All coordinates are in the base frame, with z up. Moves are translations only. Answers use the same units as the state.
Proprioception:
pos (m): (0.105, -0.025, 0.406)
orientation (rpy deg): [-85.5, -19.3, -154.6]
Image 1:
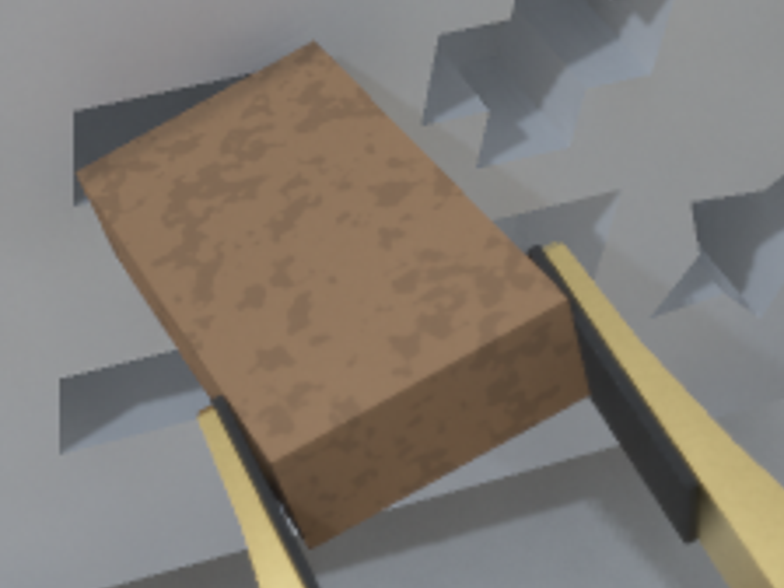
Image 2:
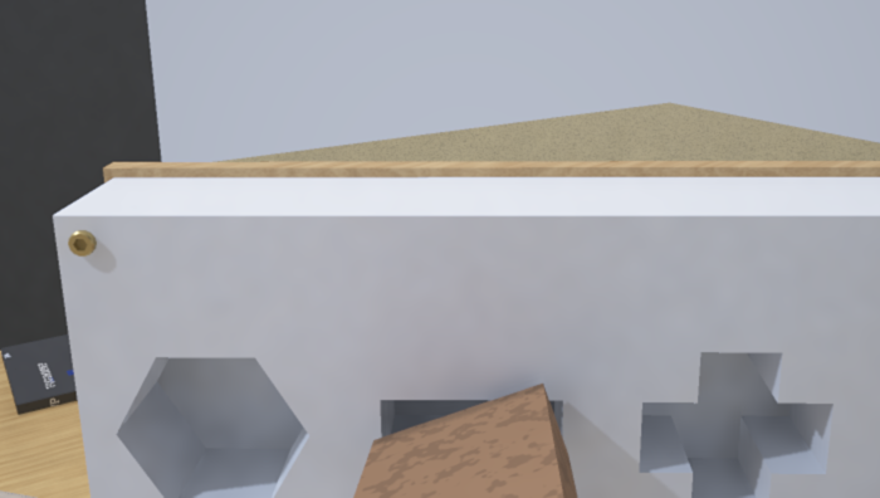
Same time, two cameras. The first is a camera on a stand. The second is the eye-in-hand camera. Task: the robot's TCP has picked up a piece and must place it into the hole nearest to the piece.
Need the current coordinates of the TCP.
(0.105, -0.025, 0.406)
